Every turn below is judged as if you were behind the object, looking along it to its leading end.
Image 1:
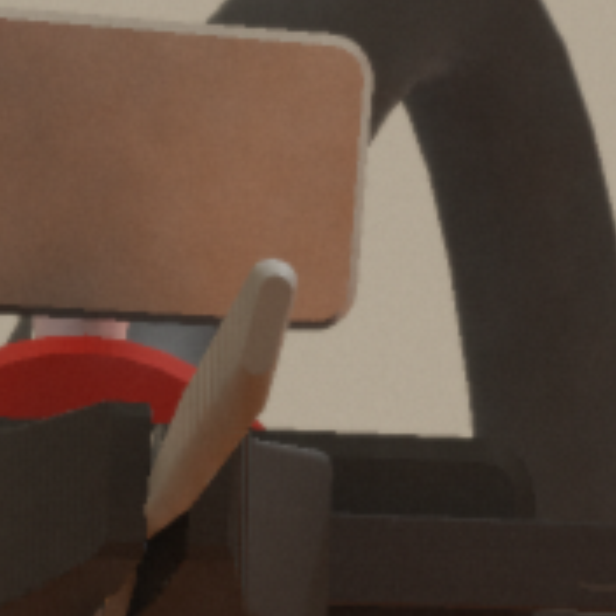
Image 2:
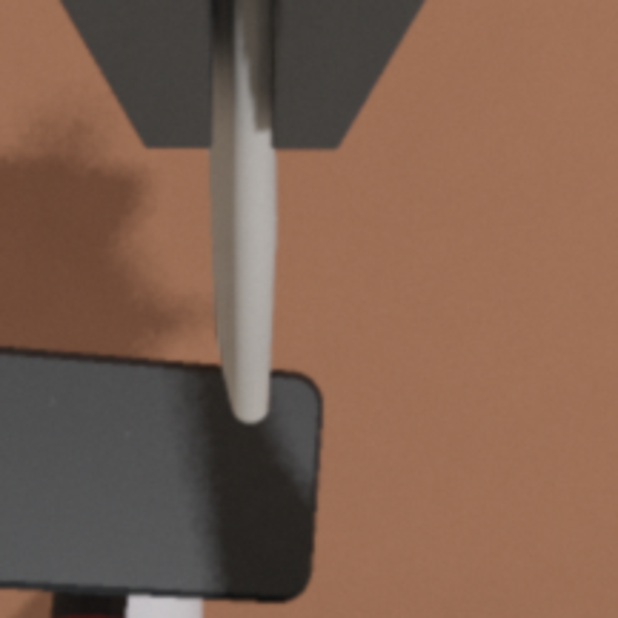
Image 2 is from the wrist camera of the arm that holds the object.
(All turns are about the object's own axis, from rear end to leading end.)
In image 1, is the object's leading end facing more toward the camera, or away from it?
Toward
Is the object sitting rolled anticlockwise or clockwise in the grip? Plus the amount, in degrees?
13° anticlockwise
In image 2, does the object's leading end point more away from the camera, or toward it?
Away
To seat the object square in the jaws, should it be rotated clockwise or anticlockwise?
Clockwise
